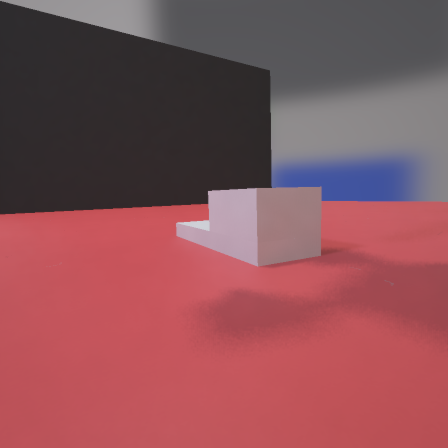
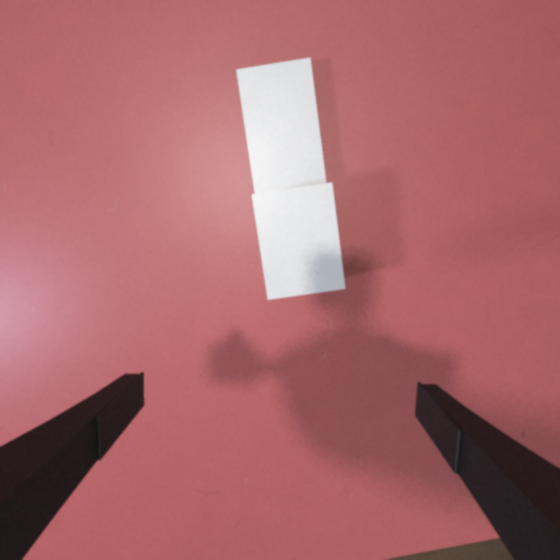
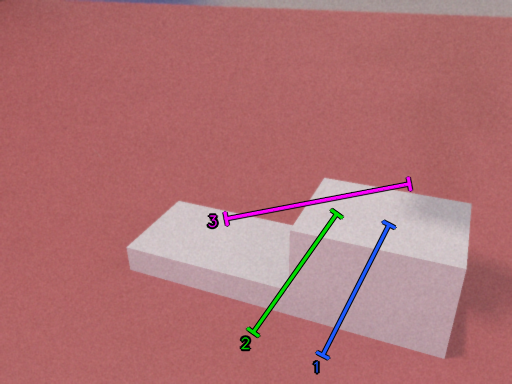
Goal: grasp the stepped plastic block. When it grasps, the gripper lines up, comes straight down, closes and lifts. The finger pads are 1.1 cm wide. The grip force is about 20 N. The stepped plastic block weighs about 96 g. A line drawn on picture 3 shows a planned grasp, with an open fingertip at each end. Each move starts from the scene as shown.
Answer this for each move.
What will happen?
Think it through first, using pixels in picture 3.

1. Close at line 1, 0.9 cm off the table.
Open fingertips: (322, 355) and (389, 224)
Way in: clear.
The fingers overlap it by 2.7 cm from their tips.
Width at the pads: 3.9 cm
Once gripped, the pads press on it head-on.
Weight: about 96 g
Center of mass: (330, 256), 1.2 cm horizontally from the middle of where it's gripped
The pads can hold that.
Answer: It's held firmly, and lifts cleanly.

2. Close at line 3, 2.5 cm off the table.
Open fingertips: (226, 218) and (409, 183)
Way in: clear.
The fingers overlap it by 1.1 cm from their tips.
They meet a corner or a slope.
That's too steep for friction to hold.
Answer: It slips out as the fingers close.
